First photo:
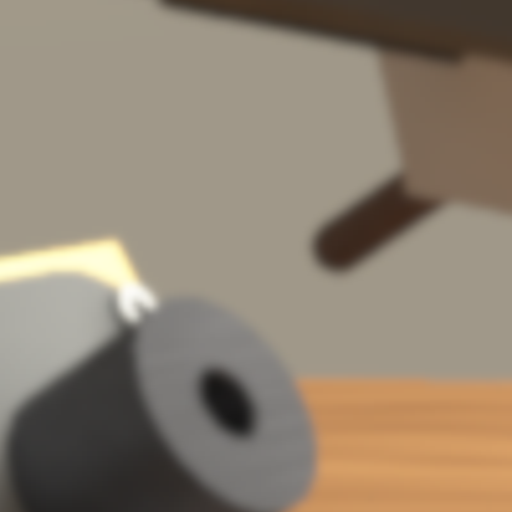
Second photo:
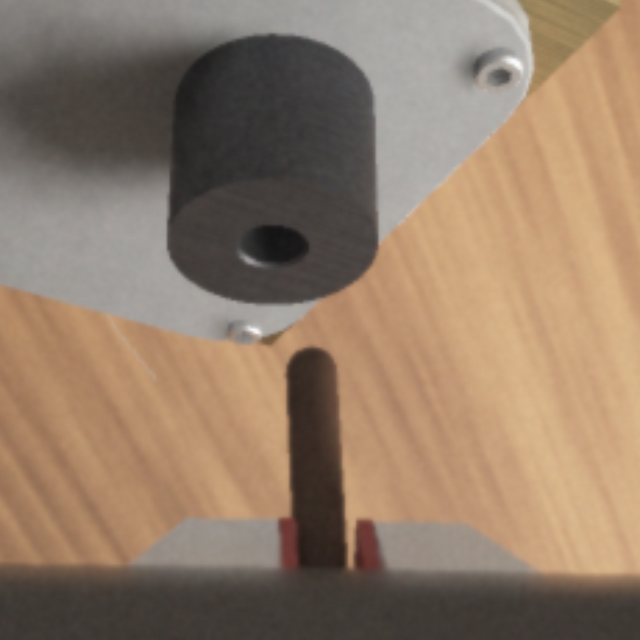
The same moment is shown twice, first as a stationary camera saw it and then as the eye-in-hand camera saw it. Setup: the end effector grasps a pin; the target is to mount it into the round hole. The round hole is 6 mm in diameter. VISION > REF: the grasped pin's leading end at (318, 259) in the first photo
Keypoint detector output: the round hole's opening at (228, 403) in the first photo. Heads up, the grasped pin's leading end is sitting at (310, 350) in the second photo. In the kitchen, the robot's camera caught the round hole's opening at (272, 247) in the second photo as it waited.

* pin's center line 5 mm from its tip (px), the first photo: (365, 227)
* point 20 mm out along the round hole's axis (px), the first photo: (406, 279)
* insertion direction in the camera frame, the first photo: [-0.63, 0.53, 0.57]
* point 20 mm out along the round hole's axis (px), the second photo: (269, 447)
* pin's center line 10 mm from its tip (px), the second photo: (315, 461)
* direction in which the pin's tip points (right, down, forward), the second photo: [-0.02, -0.93, 0.37]
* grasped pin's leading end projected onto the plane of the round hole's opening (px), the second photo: (310, 217)
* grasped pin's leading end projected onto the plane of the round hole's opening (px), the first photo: (203, 341)
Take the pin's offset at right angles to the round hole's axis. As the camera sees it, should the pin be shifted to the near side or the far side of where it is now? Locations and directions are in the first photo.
the near side
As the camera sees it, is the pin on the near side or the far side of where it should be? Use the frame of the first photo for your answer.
the far side
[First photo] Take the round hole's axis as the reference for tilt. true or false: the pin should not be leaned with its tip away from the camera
false
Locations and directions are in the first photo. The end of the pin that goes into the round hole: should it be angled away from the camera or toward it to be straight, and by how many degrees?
Away from the camera, 3°
